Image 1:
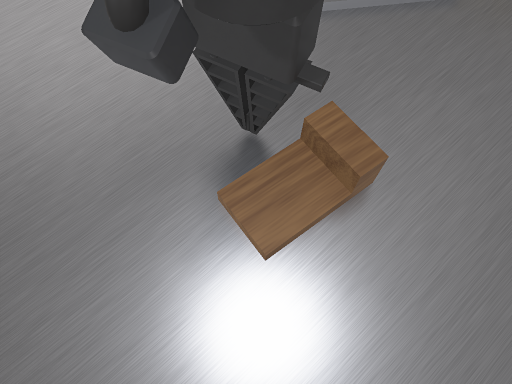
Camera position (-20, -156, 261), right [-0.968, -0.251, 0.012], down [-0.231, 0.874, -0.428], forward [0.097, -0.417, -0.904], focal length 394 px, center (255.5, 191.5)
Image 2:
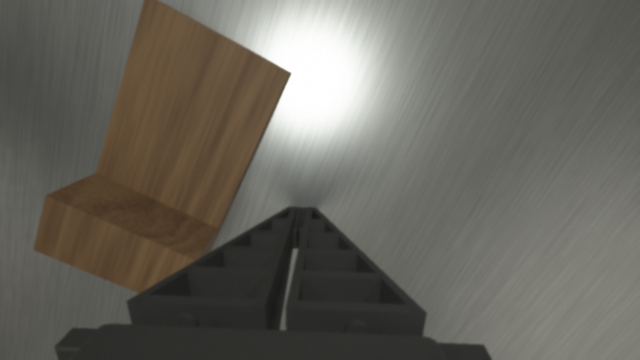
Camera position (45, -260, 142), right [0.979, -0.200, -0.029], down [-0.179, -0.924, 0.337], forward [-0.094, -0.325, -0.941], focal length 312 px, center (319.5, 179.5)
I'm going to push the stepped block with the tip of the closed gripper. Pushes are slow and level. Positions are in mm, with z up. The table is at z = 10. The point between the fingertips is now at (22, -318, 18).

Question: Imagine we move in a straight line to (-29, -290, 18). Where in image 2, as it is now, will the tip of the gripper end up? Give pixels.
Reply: (170, 177)

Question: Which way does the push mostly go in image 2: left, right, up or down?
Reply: left

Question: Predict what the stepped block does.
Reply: It slides along with almost no turn.
